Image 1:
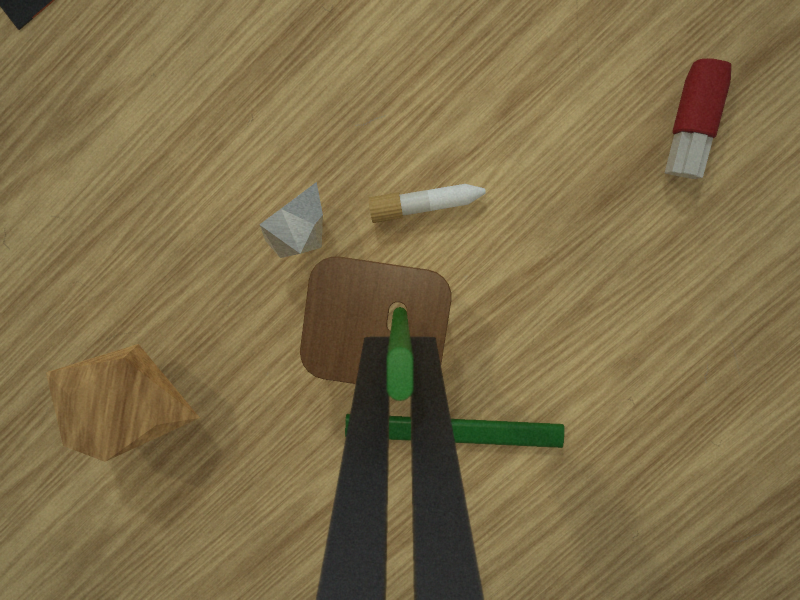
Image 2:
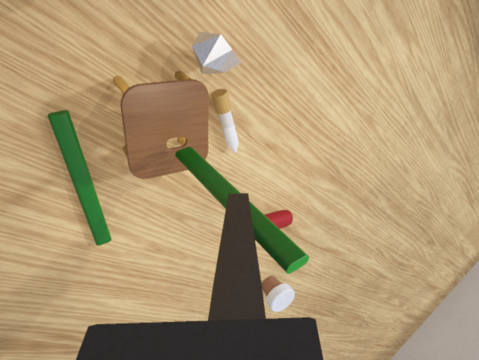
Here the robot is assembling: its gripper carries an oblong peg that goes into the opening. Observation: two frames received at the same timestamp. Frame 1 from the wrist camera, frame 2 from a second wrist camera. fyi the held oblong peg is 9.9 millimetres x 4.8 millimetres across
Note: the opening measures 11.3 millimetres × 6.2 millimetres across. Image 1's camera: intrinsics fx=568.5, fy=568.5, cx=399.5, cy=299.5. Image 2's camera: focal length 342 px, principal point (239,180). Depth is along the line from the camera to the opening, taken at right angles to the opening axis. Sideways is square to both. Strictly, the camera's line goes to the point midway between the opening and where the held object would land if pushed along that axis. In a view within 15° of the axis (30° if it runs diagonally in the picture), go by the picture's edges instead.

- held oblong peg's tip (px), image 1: (399,321)
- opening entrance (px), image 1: (396,318)
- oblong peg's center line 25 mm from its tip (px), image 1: (399,330)
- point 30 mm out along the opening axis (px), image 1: (394,333)
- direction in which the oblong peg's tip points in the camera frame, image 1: [0.00, -0.07, 1.00]
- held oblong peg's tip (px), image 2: (183,152)
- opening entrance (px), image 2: (177,143)
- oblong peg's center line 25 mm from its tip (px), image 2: (207,175)
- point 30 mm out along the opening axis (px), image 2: (200,169)
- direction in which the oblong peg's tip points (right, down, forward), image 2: [-0.54, -0.48, 0.69]
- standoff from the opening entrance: 8.8 mm
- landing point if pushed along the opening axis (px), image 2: (177,145)
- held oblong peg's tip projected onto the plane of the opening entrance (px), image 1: (400,317)
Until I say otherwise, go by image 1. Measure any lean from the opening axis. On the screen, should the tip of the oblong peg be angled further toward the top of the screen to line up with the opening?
Yes
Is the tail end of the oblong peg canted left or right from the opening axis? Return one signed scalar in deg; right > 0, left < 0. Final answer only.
1
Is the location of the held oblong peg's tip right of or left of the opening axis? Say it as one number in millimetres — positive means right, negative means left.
1.3
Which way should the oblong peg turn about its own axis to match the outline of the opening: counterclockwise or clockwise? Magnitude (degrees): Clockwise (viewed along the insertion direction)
8 deg clockwise
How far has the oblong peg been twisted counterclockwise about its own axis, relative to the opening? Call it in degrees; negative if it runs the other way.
8
